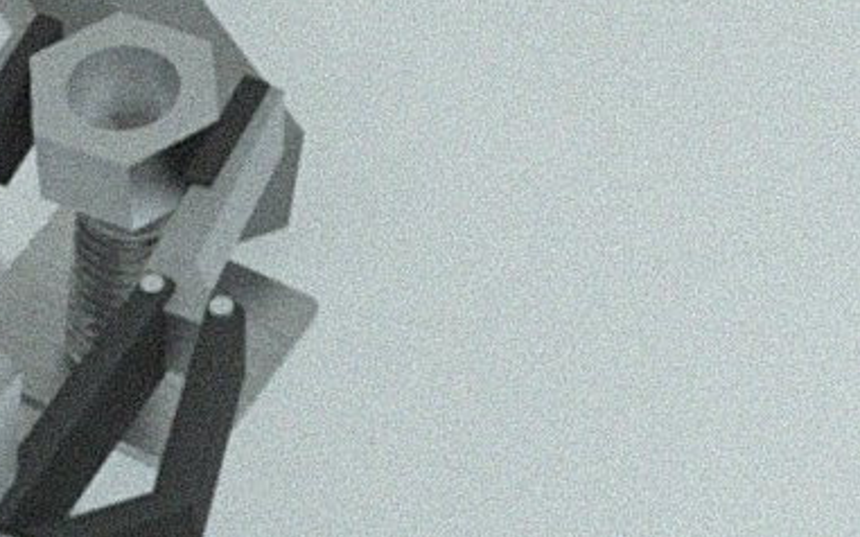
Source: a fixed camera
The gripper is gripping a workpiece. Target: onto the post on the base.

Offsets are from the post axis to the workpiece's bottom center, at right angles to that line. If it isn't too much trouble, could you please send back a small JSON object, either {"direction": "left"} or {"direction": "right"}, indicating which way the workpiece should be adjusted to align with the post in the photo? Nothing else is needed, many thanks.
{"direction": "right"}

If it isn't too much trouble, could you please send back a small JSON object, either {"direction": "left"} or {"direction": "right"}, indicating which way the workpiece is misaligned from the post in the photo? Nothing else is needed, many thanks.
{"direction": "left"}

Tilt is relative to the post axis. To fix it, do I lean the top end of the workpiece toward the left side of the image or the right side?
Right side

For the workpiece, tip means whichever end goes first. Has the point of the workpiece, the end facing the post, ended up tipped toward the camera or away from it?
Away from it

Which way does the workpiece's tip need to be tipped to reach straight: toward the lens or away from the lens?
Toward the lens, by 4.9°.
